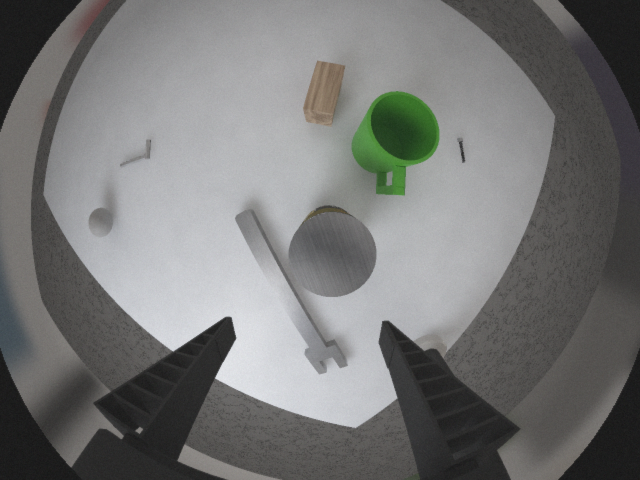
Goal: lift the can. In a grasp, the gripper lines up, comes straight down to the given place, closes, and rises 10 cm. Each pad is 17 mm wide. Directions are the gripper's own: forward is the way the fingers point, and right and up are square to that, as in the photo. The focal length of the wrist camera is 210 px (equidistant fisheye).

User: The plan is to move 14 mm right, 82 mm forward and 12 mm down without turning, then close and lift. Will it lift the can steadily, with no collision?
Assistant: No.

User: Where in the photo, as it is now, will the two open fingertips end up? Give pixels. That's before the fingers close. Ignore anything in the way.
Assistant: [280, 290] and [372, 291]

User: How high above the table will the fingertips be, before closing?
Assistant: 93 mm
